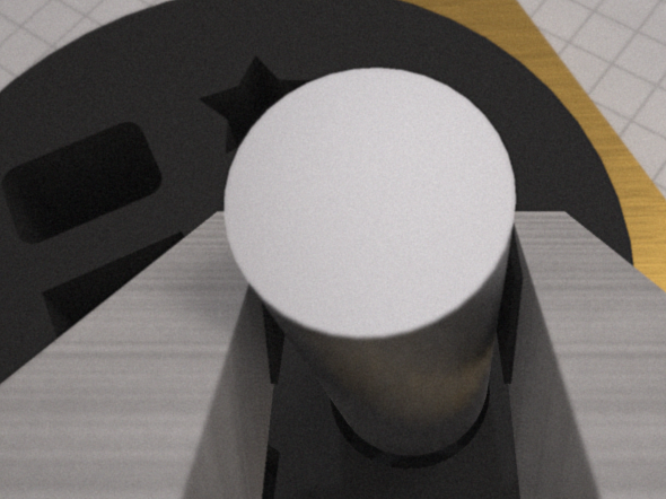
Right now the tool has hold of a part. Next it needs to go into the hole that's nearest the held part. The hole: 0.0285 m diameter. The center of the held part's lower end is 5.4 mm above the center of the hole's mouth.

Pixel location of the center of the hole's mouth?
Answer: [409, 389]
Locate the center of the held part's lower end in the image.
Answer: [410, 377]
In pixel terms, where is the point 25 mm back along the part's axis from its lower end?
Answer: [402, 341]
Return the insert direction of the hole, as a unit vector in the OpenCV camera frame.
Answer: [0.06, 0.45, 0.89]
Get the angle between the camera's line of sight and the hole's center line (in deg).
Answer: 20
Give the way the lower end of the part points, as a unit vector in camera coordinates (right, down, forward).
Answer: [0.07, 0.32, 0.95]
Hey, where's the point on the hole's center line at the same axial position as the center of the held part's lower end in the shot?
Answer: [407, 379]
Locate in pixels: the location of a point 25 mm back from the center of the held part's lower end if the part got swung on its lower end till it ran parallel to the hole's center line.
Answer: [403, 319]
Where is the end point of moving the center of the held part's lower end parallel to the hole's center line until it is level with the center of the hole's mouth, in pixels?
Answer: [412, 388]
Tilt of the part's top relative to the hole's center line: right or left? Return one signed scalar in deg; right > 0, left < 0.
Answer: -1
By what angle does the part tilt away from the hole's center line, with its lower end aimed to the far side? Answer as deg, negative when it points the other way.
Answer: 8
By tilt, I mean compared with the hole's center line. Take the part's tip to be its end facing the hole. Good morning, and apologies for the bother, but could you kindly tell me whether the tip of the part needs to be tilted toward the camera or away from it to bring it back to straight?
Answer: Toward
